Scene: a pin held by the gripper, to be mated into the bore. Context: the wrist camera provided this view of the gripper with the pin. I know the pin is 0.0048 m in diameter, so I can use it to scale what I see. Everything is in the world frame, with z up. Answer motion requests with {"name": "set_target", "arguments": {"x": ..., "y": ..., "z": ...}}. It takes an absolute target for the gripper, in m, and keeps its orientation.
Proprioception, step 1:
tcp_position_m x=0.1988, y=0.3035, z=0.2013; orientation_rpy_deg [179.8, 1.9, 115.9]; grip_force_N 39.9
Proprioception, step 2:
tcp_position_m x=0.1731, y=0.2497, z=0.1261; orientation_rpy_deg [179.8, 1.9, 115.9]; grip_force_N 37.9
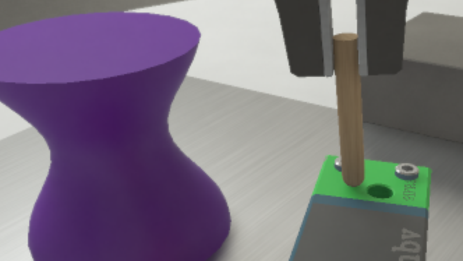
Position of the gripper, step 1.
x=0.1988, y=0.3035, z=0.2013
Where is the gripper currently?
x=0.1731, y=0.2497, z=0.1261
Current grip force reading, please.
37.9 N
